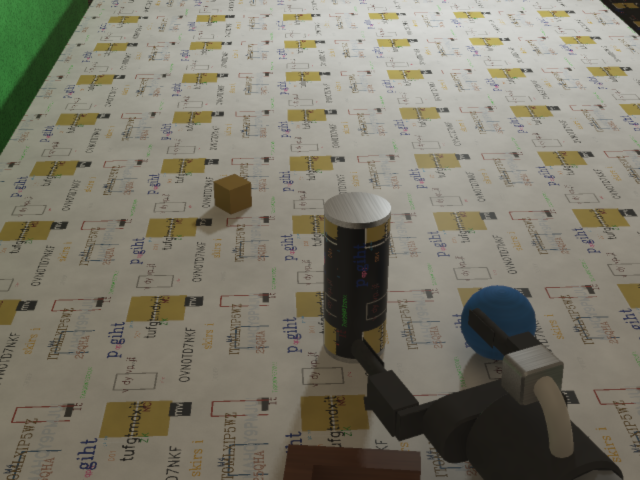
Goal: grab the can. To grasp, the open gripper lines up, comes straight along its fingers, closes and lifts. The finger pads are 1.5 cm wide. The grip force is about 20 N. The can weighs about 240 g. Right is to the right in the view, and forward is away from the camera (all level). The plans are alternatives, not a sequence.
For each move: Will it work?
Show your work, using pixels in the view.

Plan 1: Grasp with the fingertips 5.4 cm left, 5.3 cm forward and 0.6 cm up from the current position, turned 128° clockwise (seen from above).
Open fingertips: (332, 318) and (358, 259)
Their height above the table: 6.0 cm
Way in: clear.
The fingers overlap it by 1.9 cm from their tips.
Width at the pads: 5.0 cm
Once gripped, the pads press on it about 15° from head-on.
Weight: about 240 g
Center of mass: (355, 279)
The pads can hold that.
Answer: Yes.

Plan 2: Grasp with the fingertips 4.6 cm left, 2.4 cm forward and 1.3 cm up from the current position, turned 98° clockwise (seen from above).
Open fingertips: (340, 269) and (376, 332)
Their height above the table: 6.7 cm
Way in: a finger hits the can at (326, 279).
Answer: No.

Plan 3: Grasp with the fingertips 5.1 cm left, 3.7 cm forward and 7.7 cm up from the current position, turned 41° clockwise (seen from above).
Open fingertips: (294, 213) and (410, 230)
Their height above the table: 13.1 cm
Way in: clear.
The fingers overlap it by 0.8 cm from their tips.
They meet a corner or a slope.
That's too steep for friction to hold.
Answer: No.

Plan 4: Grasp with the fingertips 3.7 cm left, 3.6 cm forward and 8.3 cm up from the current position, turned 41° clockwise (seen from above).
Open fingertips: (312, 206) and (430, 224)
Their height above the table: 13.7 cm
Way in: clear.
The fingers overlap it by 1.1 cm from their tips.
They meet a corner or a slope.
That's too steep for friction to hold.
Answer: No.

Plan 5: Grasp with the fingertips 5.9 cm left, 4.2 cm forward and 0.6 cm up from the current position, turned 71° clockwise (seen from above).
Open fingertips: (301, 272) and (382, 318)
Their height above the table: 6.0 cm
Way in: clear.
The fingers overlap it by 0.8 cm from their tips.
They meet a corner or a slope.
That's too steep for friction to hold.
Answer: No.
